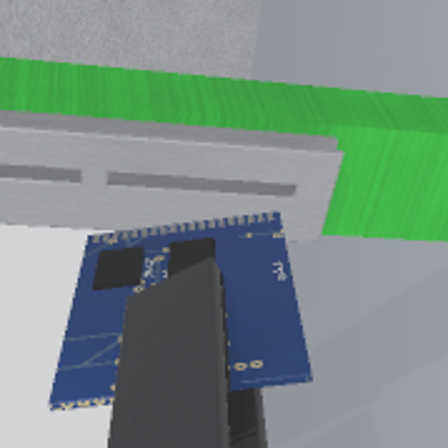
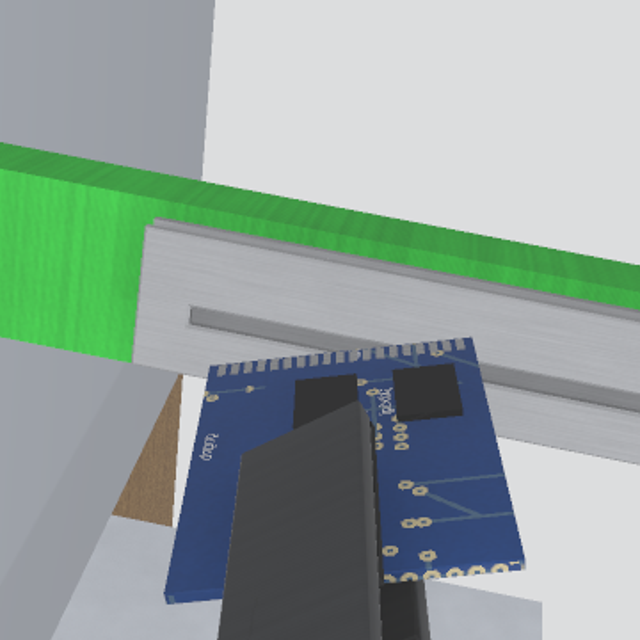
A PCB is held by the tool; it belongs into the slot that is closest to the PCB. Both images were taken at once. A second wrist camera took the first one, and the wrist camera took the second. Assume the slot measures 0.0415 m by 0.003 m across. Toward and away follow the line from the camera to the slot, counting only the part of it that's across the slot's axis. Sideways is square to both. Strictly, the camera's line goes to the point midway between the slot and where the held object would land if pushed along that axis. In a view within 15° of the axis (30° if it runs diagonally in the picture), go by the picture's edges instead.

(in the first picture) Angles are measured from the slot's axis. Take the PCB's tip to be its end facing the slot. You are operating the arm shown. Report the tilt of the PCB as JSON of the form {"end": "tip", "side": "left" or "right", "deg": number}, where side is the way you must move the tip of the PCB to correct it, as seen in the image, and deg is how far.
{"end": "tip", "side": "left", "deg": 5}
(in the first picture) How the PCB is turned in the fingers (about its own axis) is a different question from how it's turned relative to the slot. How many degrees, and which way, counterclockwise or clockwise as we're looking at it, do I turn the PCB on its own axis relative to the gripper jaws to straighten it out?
21 degrees counterclockwise
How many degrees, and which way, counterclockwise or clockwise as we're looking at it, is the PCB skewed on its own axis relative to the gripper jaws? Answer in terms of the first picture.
21 degrees clockwise
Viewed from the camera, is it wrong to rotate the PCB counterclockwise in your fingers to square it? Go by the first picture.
No
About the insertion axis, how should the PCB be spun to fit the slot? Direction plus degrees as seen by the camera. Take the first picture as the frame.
CW 16°
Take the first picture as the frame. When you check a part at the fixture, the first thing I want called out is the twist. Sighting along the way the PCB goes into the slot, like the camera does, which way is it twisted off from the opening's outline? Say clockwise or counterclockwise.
counterclockwise
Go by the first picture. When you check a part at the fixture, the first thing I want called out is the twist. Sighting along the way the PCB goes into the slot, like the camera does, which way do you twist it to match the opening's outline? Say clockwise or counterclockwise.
clockwise
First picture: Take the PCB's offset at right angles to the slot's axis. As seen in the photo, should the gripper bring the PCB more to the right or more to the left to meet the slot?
It should bring it more to the right.
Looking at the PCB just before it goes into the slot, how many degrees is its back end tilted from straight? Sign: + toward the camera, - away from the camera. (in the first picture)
+9°
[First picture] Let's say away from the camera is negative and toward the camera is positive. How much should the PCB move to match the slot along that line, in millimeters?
+0.8 mm
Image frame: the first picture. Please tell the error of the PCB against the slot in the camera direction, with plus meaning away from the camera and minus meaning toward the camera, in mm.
+0.8 mm
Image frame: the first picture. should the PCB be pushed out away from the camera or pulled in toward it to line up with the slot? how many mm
pulled in toward the camera, 0.8 mm
